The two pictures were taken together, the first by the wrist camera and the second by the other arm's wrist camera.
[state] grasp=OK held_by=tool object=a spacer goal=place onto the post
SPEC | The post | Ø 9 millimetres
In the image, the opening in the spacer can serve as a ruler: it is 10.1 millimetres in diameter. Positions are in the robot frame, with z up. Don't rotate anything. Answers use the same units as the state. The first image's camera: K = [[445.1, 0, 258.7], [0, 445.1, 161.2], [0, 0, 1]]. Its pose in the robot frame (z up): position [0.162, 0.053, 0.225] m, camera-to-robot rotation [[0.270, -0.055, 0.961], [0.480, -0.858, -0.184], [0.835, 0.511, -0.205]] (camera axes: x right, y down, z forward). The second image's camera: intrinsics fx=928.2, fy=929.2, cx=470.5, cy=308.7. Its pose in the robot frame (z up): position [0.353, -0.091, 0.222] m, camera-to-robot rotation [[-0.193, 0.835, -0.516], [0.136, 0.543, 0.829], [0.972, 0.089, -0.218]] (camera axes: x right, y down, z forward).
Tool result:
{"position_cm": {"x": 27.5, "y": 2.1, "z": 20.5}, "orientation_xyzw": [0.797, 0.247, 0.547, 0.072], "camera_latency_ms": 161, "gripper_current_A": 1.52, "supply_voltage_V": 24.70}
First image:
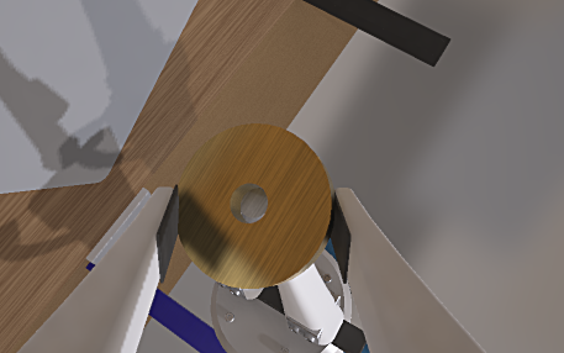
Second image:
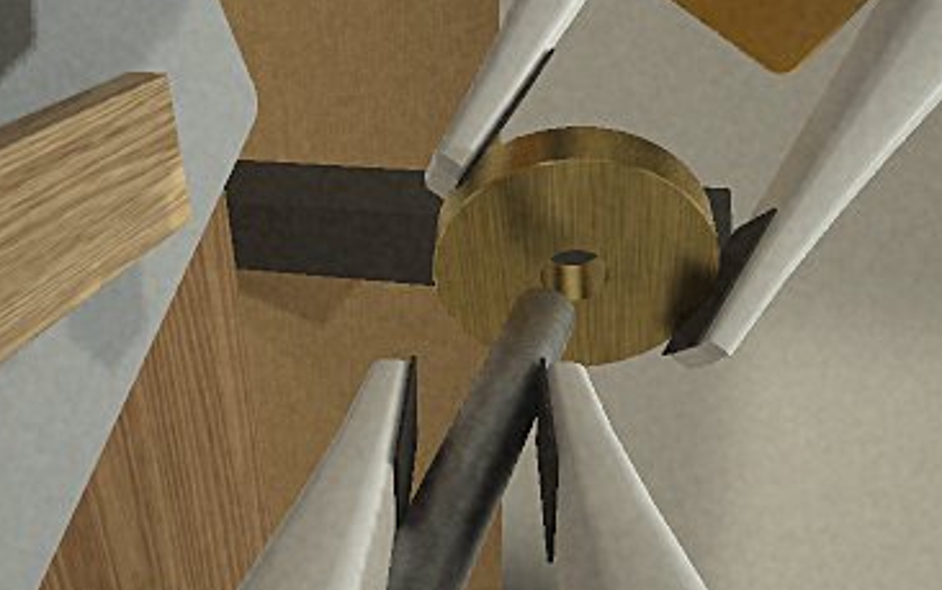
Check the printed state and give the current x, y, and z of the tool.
{"x": 27.5, "y": 2.1, "z": 20.5}

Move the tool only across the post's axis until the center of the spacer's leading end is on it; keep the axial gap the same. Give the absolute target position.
{"x": 27.5, "y": 2.2, "z": 20.3}
